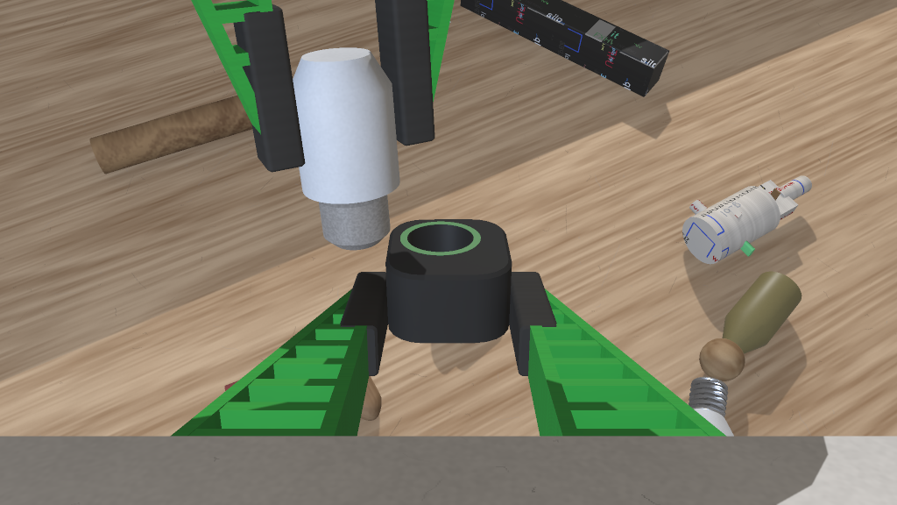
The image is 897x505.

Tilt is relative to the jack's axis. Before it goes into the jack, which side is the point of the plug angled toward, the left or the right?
It's angled toward the right.

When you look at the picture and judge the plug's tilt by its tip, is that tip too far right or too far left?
The tip is too far right.

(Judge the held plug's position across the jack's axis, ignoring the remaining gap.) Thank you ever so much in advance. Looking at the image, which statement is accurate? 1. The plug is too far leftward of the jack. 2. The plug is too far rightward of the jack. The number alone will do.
1

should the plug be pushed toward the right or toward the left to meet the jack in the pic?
toward the right
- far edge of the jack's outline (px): (438, 224)
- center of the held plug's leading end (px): (358, 239)

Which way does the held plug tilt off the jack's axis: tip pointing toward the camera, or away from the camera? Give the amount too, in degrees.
away, 1°
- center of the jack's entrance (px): (440, 237)
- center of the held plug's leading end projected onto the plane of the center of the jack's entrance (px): (358, 241)
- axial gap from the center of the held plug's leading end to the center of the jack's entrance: 0.0004 m

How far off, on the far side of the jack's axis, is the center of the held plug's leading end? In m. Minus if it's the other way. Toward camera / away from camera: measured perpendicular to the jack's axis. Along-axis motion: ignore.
-0.0006

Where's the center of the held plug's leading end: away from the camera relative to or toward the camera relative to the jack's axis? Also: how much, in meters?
toward, 0.0006 m
